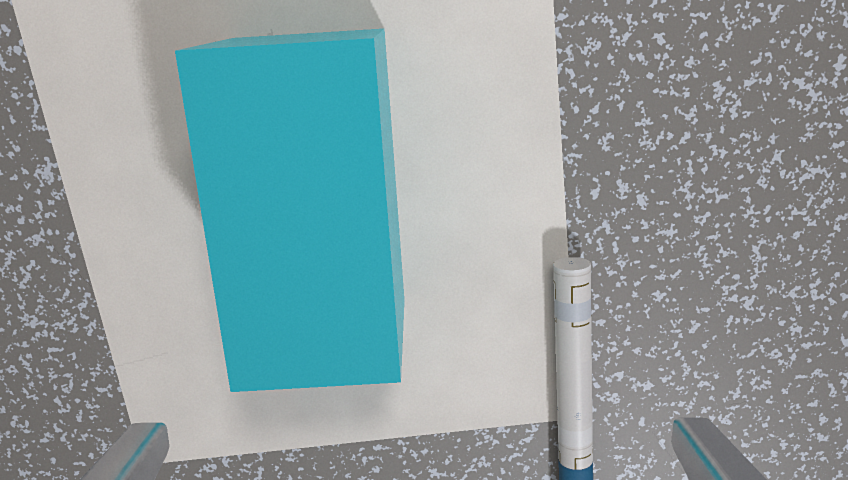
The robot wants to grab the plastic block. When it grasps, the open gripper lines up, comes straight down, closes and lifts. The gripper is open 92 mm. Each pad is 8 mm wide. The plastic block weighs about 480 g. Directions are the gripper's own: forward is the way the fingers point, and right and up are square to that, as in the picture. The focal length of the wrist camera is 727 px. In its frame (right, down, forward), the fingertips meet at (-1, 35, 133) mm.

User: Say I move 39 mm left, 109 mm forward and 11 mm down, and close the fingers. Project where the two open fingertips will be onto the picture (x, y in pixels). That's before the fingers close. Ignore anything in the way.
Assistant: (160, 276) and (440, 274)

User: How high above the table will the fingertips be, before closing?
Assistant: 81 mm

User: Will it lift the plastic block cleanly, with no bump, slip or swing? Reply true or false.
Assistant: false
